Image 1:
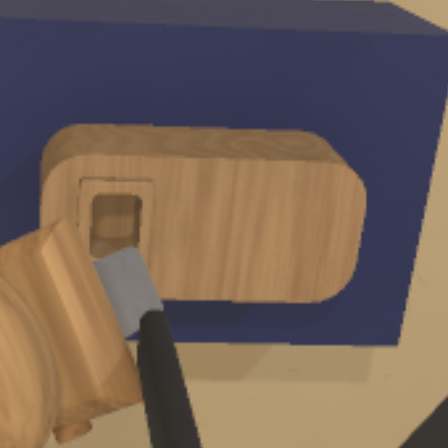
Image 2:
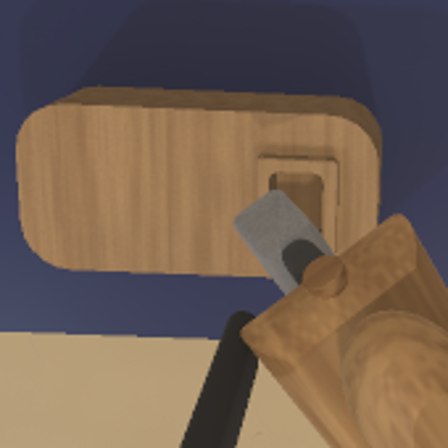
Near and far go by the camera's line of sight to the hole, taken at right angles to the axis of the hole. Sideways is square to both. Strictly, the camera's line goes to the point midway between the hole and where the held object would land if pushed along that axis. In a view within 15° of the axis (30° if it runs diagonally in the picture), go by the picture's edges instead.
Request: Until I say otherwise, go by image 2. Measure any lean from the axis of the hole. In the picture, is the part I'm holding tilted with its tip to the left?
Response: Yes
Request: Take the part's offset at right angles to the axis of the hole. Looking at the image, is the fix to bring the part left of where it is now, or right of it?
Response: The fix is to bring it right.
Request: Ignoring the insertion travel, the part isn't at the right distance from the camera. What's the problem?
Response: It's too close to the camera.
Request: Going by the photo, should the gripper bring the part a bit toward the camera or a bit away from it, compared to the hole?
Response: A bit away from the camera, 2.4 mm.
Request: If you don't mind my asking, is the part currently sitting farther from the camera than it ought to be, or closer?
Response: closer
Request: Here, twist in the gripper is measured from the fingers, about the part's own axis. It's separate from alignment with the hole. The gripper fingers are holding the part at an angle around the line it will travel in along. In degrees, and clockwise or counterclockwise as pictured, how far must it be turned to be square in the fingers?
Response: 29.7 degrees, clockwise
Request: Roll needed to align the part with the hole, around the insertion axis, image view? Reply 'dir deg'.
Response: cw 31.7
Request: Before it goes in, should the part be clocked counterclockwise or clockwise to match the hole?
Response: clockwise
